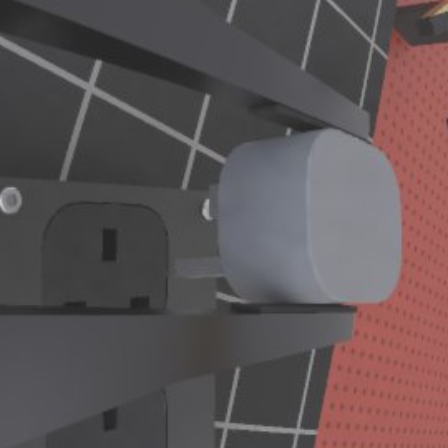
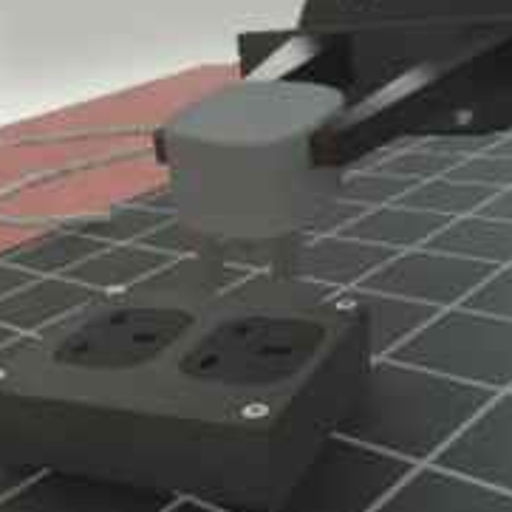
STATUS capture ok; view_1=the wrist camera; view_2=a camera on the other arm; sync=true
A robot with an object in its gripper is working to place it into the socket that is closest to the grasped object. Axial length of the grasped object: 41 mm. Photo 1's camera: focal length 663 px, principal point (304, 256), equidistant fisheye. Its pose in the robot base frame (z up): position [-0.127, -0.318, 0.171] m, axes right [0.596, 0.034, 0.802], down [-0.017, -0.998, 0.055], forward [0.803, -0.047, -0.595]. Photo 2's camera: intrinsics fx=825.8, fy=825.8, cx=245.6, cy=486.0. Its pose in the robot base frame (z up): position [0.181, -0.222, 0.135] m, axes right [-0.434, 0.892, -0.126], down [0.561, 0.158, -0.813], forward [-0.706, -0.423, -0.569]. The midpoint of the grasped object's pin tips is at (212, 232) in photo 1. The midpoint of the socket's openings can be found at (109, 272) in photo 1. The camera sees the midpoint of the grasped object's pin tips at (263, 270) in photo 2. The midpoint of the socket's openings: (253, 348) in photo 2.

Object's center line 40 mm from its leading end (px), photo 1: (356, 219)
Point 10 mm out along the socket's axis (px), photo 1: (132, 275)
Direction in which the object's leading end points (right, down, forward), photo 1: [-0.85, 0.05, 0.53]
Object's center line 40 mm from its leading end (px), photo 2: (254, 114)
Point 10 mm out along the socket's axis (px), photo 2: (249, 317)
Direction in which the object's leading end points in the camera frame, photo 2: [0.07, 0.74, 0.66]
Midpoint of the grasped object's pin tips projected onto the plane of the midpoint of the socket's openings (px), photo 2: (275, 367)
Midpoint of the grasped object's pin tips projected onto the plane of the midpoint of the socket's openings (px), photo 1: (138, 229)

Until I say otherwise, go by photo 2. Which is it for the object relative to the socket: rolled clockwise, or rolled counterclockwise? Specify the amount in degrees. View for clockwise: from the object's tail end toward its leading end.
Clockwise, 4.5°

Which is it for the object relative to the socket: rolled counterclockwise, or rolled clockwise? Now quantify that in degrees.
Clockwise, 4.5°

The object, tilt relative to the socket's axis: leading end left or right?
Left

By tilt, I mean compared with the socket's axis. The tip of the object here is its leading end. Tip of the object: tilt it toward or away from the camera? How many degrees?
Toward, 6.9°

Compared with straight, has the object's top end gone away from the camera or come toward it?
Toward

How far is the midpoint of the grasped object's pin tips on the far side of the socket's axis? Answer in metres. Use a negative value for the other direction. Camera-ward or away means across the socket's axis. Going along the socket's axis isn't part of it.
-0.0143

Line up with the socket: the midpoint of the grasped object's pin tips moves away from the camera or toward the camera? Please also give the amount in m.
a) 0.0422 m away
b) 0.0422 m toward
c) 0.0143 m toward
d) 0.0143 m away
d

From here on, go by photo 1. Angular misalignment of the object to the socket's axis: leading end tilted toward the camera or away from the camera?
Toward

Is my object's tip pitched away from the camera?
No.
